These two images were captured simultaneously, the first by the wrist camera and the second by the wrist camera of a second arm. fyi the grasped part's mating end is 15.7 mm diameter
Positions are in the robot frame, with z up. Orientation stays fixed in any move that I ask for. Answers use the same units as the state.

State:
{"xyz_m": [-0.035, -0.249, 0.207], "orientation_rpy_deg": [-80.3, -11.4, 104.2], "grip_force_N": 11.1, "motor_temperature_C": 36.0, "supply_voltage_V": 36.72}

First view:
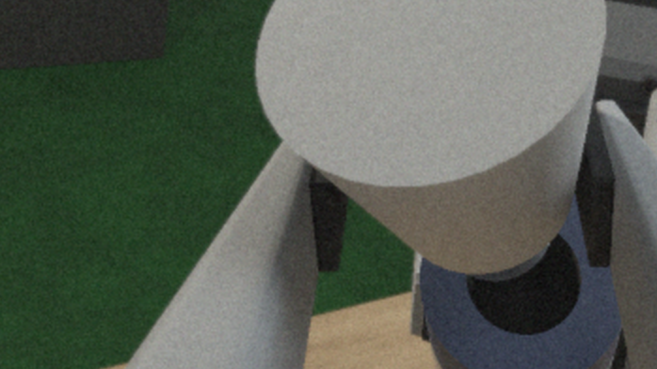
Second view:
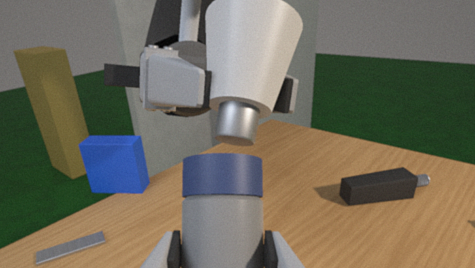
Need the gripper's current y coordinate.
-0.249
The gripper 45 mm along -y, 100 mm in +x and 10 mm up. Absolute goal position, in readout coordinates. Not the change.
[0.065, -0.294, 0.217]
